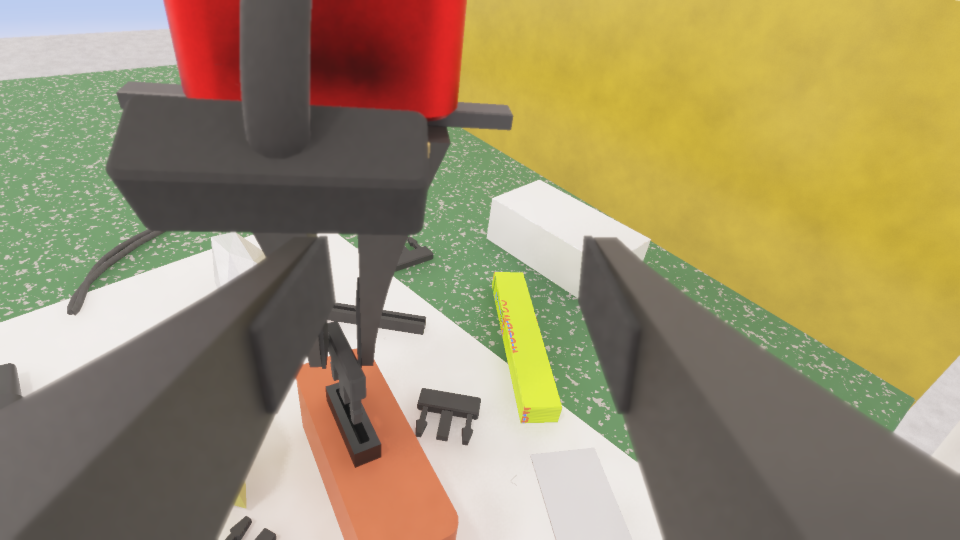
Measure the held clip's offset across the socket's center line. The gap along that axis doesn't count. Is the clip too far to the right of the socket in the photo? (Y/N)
N
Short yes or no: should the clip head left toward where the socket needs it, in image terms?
No
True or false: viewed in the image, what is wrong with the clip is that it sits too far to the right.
False
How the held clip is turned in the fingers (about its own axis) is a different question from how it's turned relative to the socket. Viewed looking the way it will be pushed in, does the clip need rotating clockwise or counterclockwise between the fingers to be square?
clockwise
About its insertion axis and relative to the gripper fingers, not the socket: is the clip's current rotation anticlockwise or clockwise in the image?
anticlockwise
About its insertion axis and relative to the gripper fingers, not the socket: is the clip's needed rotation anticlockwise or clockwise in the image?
clockwise
